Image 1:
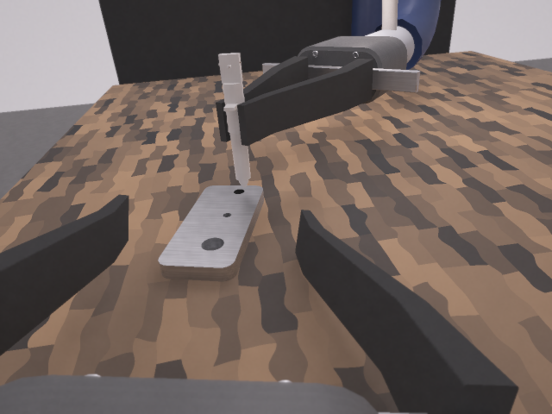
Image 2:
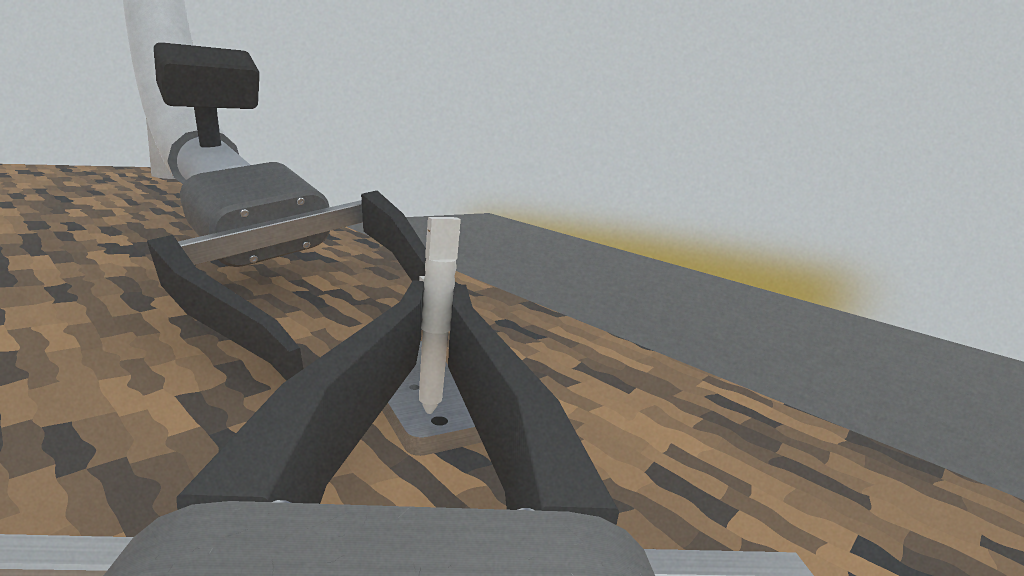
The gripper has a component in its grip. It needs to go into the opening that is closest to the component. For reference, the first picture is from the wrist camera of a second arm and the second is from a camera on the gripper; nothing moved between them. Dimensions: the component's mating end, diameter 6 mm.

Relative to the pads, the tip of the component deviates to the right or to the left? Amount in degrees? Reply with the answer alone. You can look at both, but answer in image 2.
0 deg
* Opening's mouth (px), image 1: x=239, y=191
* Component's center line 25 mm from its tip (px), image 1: x=240, y=148
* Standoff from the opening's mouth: 4 mm
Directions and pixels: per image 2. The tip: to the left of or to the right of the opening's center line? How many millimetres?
4 mm left
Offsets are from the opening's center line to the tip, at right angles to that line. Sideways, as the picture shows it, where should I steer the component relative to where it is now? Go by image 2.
Further right
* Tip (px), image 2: x=429, y=412
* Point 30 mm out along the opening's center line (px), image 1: x=233, y=146
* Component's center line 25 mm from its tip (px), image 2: x=433, y=354
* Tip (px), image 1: x=244, y=186
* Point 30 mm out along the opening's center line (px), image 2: x=445, y=352
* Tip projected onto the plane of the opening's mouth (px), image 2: x=428, y=421
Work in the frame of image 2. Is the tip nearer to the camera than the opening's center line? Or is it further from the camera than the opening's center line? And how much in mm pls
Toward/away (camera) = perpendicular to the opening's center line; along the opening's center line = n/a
1 mm nearer
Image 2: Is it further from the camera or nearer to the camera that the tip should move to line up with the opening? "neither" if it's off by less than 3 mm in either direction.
neither
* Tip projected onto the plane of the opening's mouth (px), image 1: x=245, y=192
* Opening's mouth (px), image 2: x=439, y=420
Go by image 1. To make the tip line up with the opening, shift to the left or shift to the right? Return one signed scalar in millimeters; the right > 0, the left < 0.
-4
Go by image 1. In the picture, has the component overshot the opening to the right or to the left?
It has overshot to the right.
